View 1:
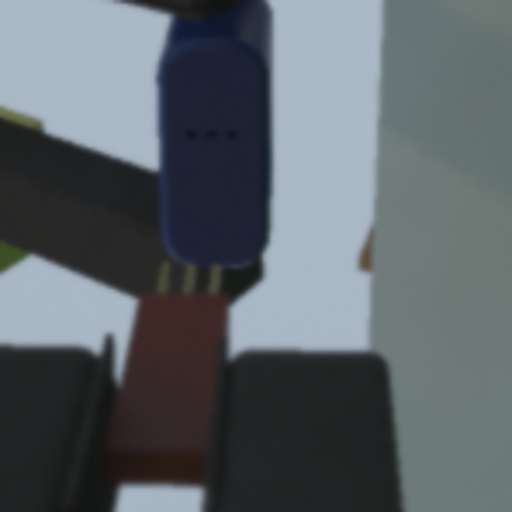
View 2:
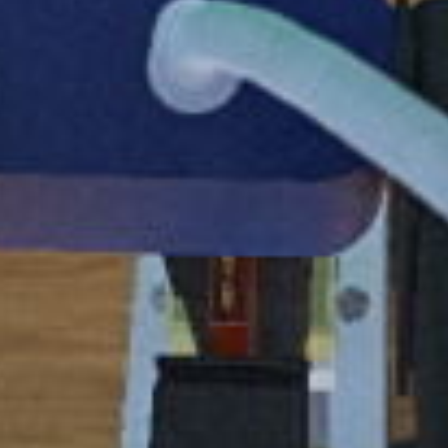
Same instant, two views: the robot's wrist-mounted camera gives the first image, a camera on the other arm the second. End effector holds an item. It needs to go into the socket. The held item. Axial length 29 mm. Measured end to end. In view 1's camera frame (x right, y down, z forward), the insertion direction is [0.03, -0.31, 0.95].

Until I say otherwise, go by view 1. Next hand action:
It's lined up and straight, so push it straight in.

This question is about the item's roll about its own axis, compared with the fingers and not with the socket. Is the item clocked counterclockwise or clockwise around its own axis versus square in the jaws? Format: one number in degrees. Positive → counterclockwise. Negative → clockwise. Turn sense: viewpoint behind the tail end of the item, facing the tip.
0
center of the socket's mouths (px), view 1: [212, 135]
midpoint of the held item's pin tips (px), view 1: [191, 267]
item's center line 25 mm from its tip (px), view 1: [165, 436]
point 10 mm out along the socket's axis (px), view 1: [206, 175]
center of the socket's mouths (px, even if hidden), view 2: [210, 157]
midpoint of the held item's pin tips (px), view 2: [227, 254]
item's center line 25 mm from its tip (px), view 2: [236, 313]
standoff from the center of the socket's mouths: 29 mm
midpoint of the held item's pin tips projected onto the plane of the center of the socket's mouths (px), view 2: [212, 157]
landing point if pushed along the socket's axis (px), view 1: [212, 134]
